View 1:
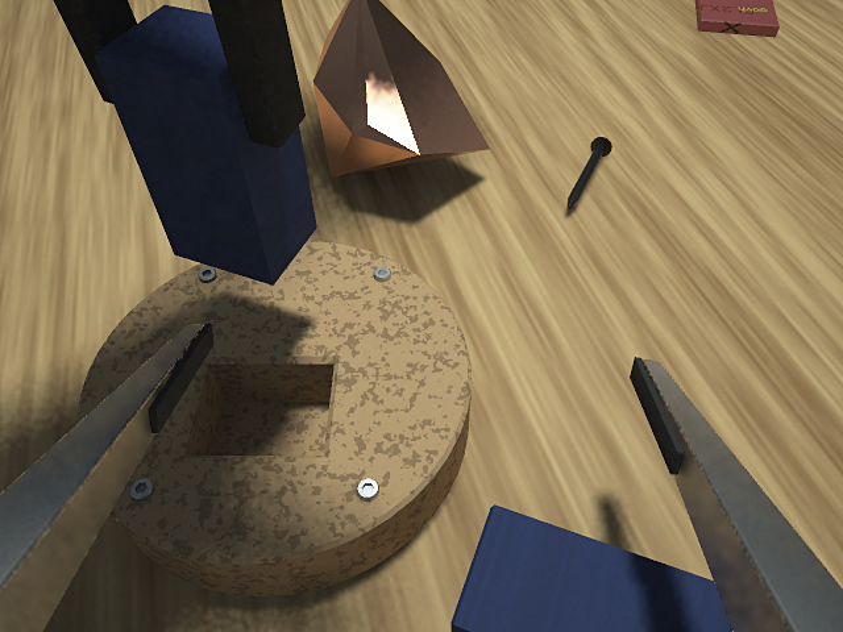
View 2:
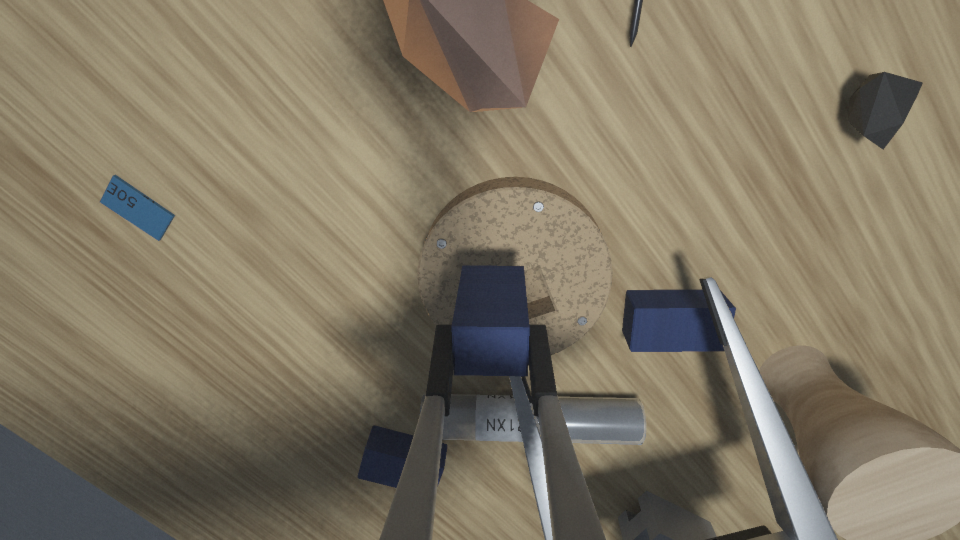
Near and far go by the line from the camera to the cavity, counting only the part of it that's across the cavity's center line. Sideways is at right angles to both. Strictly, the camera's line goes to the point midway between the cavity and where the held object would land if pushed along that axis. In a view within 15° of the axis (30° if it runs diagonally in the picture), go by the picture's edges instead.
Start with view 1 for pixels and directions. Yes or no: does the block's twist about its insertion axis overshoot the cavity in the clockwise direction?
Yes
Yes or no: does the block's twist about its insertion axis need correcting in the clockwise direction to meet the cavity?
No
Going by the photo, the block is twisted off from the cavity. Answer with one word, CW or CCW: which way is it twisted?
CW
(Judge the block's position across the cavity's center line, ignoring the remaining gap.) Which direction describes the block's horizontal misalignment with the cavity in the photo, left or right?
Right
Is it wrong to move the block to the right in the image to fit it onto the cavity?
Yes
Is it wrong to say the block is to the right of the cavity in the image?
No
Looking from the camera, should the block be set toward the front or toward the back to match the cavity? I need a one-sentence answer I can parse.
It should be set toward the front.
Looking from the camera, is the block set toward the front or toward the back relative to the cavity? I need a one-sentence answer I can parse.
It is set toward the back.
